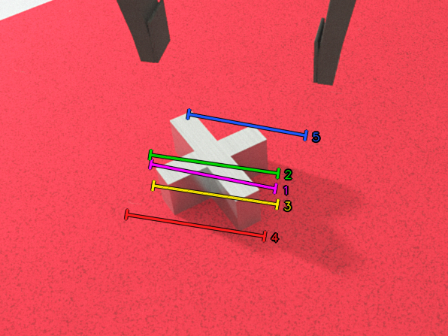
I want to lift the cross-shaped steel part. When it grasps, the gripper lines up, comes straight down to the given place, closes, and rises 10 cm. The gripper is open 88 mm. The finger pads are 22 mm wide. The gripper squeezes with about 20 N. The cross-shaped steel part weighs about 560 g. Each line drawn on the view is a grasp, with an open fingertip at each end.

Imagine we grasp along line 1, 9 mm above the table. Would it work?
Yes
